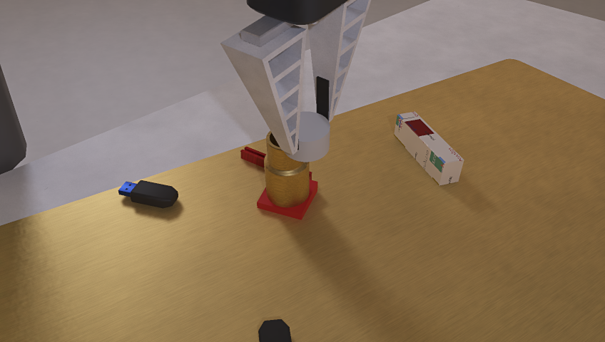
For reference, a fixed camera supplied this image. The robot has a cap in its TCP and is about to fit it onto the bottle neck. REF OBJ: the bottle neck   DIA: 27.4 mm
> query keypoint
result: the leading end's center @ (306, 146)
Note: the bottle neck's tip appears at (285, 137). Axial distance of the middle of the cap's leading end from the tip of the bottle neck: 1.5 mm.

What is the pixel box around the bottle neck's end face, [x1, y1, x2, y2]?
[266, 125, 304, 149]
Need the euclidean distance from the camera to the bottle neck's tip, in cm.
36.6 cm
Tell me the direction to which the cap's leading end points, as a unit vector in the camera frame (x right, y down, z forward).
[0.02, 0.72, 0.69]
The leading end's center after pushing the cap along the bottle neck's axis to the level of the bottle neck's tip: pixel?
(306, 148)
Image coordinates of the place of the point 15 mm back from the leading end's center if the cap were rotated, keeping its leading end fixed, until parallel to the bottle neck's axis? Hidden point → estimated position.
(305, 129)
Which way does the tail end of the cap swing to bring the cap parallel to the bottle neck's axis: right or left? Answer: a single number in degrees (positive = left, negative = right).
+0.2
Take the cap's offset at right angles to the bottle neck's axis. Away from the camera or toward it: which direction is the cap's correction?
Away from the camera.
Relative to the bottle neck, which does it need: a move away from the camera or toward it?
away
